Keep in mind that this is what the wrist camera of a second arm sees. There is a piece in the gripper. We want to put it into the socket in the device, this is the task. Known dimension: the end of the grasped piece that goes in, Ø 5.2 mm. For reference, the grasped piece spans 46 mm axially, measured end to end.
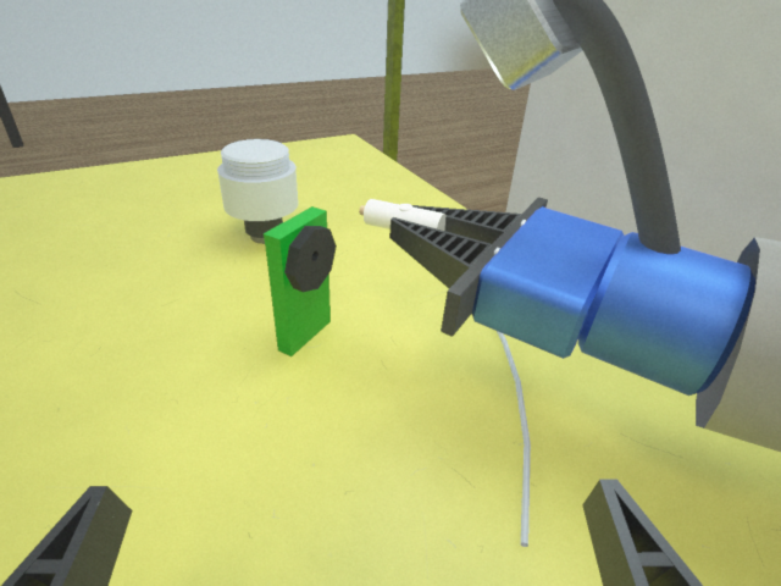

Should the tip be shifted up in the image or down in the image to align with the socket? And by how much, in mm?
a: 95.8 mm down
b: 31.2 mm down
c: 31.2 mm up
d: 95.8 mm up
b
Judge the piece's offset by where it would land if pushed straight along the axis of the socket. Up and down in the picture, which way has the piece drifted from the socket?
Up
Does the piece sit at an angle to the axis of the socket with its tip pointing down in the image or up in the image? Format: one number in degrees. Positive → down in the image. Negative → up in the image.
4
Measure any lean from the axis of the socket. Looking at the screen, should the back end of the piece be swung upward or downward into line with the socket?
downward
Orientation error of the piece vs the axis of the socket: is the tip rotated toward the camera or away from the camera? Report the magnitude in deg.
toward, 2°
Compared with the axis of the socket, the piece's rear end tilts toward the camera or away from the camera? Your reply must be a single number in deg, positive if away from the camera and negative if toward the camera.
2
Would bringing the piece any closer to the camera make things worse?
No
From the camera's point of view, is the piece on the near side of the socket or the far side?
The far side.
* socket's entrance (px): [315, 256]
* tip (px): [361, 210]
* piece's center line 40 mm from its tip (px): [430, 224]
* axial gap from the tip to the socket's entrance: 14.1 mm
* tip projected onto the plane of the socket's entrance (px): [339, 203]
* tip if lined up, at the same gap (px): [336, 263]
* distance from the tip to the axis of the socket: 32.2 mm
